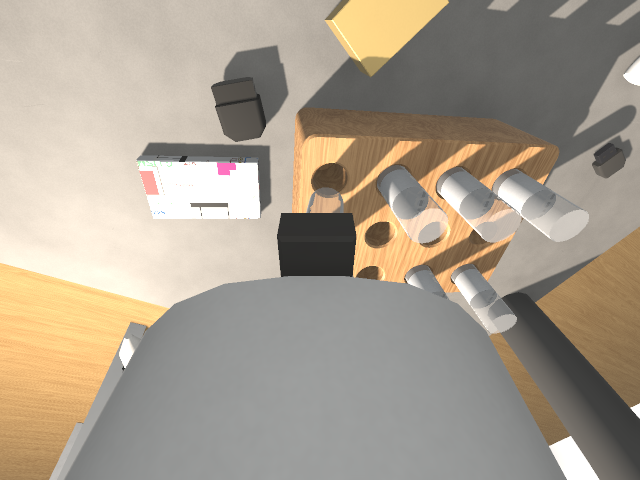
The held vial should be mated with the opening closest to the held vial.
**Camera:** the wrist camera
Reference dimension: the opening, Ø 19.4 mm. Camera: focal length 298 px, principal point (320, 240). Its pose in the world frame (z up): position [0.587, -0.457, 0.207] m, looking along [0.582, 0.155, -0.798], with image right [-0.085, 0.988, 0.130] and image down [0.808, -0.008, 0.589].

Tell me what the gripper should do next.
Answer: Tilt the held vial's back end 9° to the right and 9° further from the camera, pivoting on its tip. Shift the held vial 6.1 mm to the right and 7.8 mm nearer to the camera. Then push it straight in.
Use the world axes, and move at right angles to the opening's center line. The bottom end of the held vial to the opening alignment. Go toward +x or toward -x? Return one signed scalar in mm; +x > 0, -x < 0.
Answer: -9.5
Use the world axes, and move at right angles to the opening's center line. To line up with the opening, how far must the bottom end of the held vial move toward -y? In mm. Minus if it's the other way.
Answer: -2.7
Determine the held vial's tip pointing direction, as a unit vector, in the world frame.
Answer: [0.09, 0.21, -0.97]
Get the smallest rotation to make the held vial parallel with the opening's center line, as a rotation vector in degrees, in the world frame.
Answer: [-12, 5, 0]
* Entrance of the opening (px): (330, 180)
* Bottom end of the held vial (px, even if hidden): (326, 203)
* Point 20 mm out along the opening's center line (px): (337, 197)
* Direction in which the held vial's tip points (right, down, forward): [0.07, -0.50, 0.86]
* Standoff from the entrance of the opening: 8.2 mm
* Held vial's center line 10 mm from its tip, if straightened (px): (329, 212)
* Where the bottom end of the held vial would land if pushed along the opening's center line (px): (324, 196)
